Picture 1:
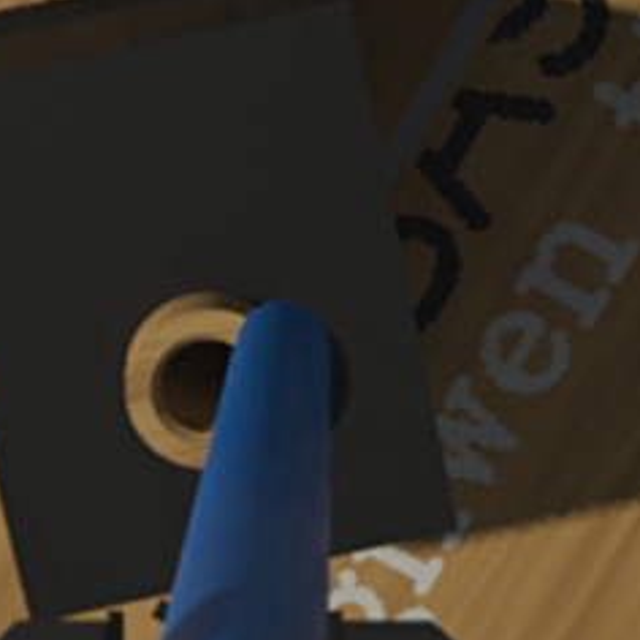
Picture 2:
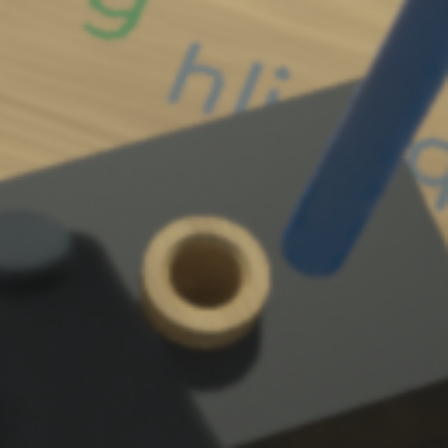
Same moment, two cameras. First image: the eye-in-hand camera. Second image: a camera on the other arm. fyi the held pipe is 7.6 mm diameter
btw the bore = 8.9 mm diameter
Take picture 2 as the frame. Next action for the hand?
Swing the held pipe's back end 5 degrees left and 8 degrees closer to the camera, pivoting on its tip. Shift the held pipe 10.7 mm left and 0.9 mm farther from the camera. Then guide it straight in.
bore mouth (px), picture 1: (209, 389)
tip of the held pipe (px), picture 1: (282, 347)
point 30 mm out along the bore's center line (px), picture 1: (221, 532)
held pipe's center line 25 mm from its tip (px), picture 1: (274, 414)
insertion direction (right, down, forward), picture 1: [-0.04, -0.17, 0.98]
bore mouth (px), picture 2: (206, 272)
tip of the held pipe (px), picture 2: (312, 249)
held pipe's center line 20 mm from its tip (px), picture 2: (368, 146)
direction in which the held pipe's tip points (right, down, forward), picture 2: [-0.22, 0.56, 0.80]
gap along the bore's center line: 15.3 mm
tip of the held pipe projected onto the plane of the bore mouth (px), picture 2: (291, 307)
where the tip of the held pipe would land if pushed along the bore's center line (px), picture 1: (270, 289)
